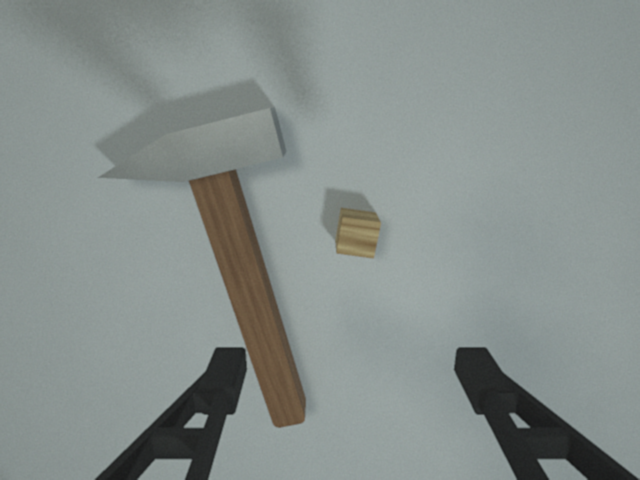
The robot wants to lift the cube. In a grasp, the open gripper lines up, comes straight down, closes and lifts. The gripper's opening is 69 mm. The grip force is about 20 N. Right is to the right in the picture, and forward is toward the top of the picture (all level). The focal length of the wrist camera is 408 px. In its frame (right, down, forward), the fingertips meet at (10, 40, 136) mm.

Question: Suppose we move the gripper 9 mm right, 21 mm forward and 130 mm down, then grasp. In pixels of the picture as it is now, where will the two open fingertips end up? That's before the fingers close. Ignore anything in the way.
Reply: (294, 203) and (406, 203)

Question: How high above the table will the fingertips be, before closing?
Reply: 4 mm

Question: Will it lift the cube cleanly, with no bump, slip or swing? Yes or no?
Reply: No
